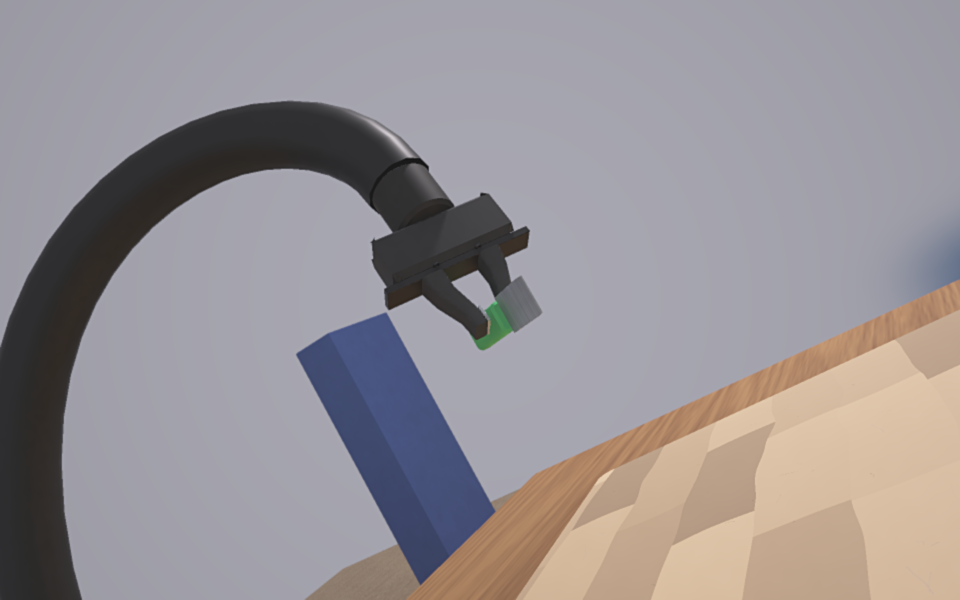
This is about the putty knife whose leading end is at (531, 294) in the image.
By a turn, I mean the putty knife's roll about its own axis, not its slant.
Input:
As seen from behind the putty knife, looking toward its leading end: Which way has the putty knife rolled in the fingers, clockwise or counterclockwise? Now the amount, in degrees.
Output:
clockwise, 3 deg
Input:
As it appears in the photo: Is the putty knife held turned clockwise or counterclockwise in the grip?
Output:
counterclockwise
